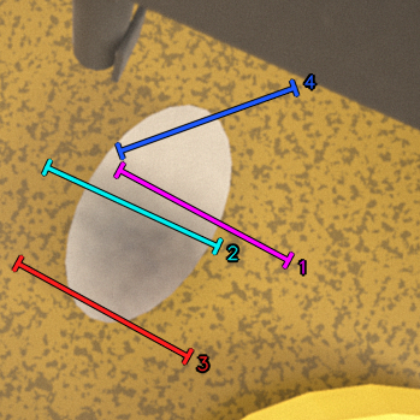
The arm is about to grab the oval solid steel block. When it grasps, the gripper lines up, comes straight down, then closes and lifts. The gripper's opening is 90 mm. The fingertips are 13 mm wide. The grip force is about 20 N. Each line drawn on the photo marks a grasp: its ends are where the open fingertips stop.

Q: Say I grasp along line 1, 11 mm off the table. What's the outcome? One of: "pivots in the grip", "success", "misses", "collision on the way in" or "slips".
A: collision on the way in
